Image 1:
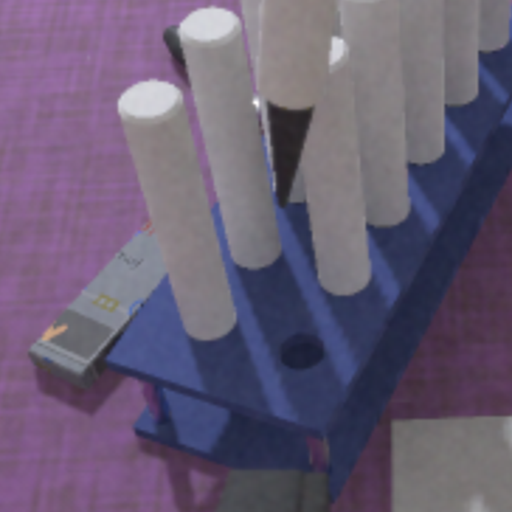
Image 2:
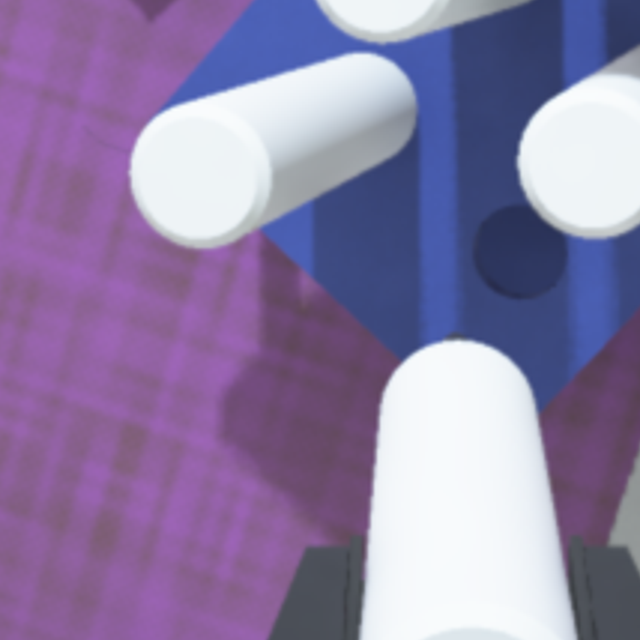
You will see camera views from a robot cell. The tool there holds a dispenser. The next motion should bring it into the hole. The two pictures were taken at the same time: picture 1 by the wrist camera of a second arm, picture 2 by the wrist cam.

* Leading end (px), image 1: (282, 204)
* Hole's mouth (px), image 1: (301, 351)
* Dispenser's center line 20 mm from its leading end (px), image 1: (288, 121)
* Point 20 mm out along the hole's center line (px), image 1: (291, 292)
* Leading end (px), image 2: (454, 342)
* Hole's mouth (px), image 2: (519, 252)
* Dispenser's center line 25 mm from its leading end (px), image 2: (457, 408)
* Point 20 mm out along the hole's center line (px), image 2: (490, 281)
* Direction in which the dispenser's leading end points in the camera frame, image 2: [0.00, -0.16, 0.99]
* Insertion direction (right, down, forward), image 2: [0.19, -0.14, 0.97]
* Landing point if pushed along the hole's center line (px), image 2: (529, 262)
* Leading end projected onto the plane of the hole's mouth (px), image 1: (307, 353)
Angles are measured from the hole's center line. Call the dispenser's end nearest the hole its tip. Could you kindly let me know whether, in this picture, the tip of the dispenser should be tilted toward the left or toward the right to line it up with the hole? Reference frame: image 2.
The tip should be tilted toward the right.
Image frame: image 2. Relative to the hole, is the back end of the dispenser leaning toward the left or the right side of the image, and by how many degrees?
Toward the right side, 11 degrees
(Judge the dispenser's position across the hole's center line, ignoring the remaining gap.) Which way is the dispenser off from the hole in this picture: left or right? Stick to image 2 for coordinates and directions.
right
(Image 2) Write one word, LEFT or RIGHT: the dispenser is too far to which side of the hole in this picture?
RIGHT
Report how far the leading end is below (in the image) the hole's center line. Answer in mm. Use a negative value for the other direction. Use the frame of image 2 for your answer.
+1
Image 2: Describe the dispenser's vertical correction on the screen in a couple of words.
Move it up
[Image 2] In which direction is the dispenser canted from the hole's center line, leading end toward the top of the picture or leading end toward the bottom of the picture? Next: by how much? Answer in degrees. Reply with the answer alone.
Up, 1 degree
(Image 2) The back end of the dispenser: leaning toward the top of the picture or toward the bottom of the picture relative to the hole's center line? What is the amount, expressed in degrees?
Down, 1 degree
